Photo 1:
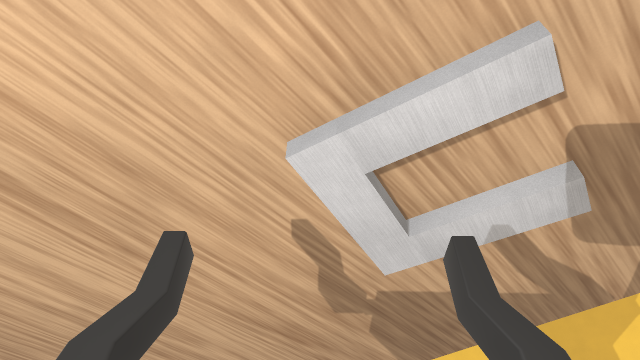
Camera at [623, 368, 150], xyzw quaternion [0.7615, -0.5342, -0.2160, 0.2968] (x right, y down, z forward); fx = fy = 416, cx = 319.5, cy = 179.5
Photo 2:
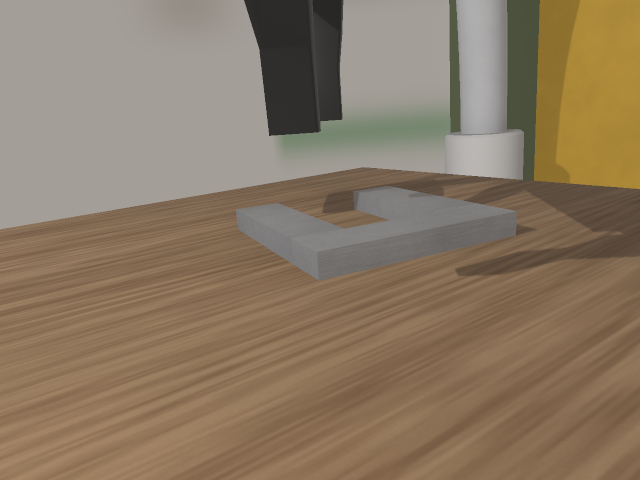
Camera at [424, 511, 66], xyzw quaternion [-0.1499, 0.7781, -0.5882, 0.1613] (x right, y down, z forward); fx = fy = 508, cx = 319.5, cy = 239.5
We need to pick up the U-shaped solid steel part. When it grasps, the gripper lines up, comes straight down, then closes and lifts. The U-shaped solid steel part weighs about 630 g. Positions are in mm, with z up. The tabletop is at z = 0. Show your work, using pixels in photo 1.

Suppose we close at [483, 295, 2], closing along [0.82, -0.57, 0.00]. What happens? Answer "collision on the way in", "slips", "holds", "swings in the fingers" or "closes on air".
Open fingertips: [296, 238] and [448, 169]
Their height above the table: 2 mm
Way in: clear.
The fingers overlap it by 10 mm from their tips.
Width at the pads: 26 mm
Once gripped, the pads press on it about 5° from head-on.
Weight: about 630 g
Center of mass: [428, 183], 35 mm horizontally from the middle of where it's gripped
The pads can hold that.
Answer: holds
